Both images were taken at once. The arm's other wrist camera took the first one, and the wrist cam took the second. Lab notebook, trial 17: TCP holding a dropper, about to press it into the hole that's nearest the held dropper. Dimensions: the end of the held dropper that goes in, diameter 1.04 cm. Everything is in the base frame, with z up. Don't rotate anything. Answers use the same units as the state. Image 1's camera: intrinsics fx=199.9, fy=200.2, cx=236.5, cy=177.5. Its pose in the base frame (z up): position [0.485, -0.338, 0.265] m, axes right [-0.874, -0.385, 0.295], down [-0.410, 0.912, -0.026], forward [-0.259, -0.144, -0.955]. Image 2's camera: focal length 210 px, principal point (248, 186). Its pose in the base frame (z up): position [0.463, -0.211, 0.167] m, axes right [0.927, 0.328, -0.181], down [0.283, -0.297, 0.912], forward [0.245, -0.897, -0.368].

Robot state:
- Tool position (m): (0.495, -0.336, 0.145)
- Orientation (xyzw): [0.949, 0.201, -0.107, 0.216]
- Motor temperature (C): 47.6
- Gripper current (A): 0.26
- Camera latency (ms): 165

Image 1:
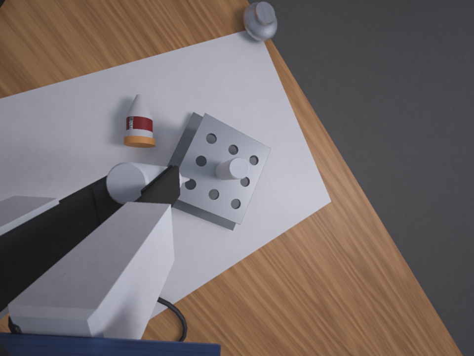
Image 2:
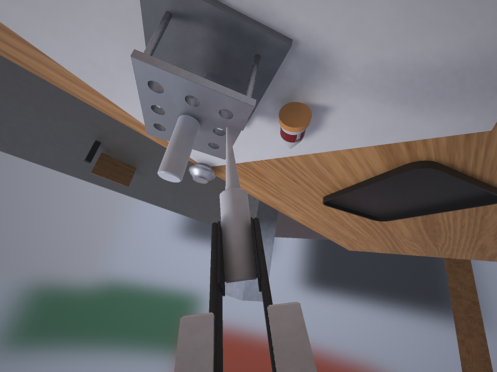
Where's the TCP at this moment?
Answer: (0.495, -0.336, 0.145)

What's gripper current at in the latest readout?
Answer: 0.26 A

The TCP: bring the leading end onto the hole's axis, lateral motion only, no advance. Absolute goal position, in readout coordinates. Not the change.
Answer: (0.491, -0.333, 0.145)

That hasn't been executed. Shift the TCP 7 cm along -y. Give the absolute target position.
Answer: (0.495, -0.406, 0.145)
